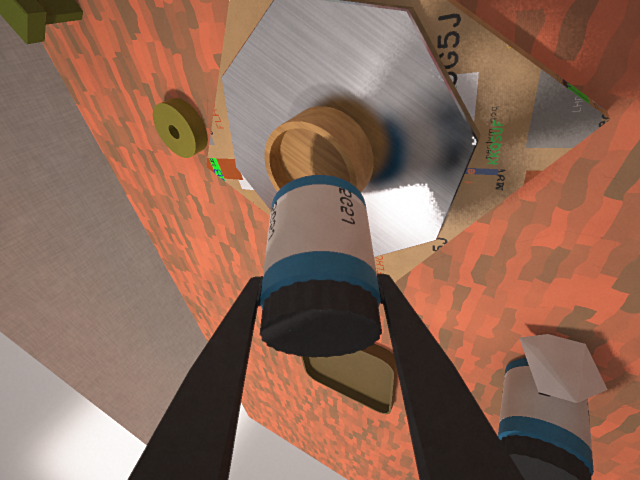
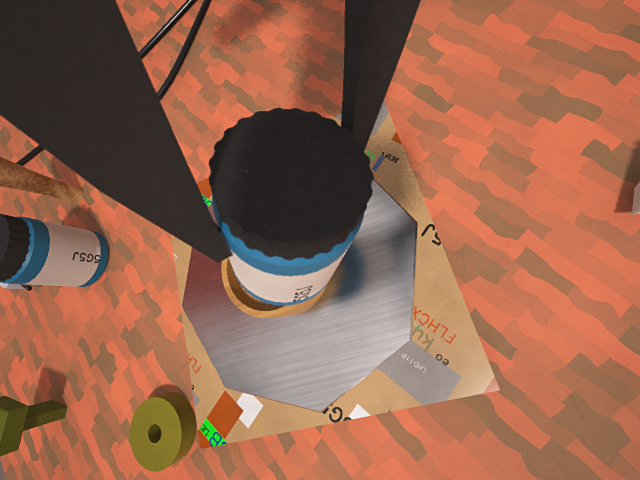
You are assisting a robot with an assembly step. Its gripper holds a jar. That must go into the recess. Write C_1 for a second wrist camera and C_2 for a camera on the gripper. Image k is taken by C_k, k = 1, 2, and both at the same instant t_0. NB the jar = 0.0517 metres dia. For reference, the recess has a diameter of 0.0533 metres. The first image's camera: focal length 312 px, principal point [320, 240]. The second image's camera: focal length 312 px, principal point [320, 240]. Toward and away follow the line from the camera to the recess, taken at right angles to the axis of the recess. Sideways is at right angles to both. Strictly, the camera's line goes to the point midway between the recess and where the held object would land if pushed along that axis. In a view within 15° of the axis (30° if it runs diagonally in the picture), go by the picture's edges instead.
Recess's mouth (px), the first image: [307, 174]
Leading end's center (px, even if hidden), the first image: [318, 209]
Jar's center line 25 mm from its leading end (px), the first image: [319, 245]
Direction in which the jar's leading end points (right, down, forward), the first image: [-0.02, -0.77, 0.63]
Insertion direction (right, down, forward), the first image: [0.48, -0.59, 0.65]
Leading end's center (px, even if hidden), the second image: [284, 255]
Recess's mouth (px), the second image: [266, 263]
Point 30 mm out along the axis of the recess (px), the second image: [234, 255]
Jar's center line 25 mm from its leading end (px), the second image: [286, 235]
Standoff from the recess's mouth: 13.4 mm
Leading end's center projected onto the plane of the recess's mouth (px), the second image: [295, 259]
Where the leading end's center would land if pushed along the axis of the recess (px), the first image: [329, 197]
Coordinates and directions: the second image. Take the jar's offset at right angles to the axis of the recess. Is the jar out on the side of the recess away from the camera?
No
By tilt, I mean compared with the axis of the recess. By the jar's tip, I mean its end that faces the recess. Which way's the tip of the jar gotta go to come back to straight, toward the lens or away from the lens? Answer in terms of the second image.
Toward
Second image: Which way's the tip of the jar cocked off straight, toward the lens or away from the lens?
Away
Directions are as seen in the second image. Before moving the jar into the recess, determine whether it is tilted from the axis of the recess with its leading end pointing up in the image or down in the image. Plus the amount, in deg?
20° down
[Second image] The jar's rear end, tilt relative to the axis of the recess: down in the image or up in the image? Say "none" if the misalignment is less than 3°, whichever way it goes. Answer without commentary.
Up
